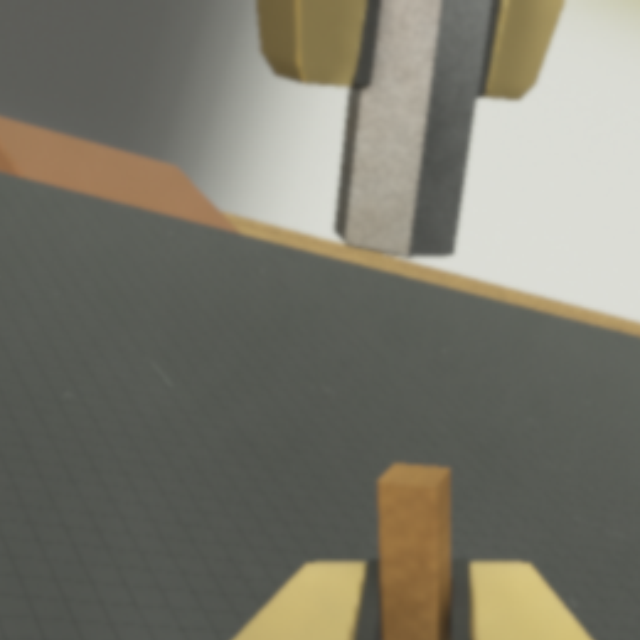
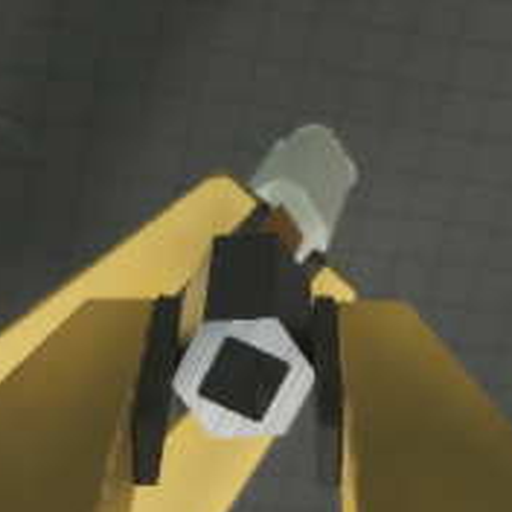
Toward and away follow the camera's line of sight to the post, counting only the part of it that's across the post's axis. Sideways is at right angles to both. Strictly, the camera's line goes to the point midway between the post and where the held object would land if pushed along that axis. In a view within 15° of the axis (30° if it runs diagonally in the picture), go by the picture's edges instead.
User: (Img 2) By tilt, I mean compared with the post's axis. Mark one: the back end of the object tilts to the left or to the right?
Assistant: right

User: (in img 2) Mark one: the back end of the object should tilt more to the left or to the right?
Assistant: left

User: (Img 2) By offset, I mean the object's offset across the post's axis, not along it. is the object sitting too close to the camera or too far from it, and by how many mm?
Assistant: too close to the camera, 9.2 mm

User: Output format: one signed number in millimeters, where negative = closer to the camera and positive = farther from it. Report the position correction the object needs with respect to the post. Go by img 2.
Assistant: 9.2

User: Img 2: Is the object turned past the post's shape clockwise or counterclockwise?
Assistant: counterclockwise

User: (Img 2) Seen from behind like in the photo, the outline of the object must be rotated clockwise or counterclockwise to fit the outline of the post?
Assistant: clockwise

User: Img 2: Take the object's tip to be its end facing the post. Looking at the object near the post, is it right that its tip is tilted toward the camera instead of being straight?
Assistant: Yes

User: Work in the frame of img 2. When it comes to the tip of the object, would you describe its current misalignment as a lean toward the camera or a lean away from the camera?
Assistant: Toward
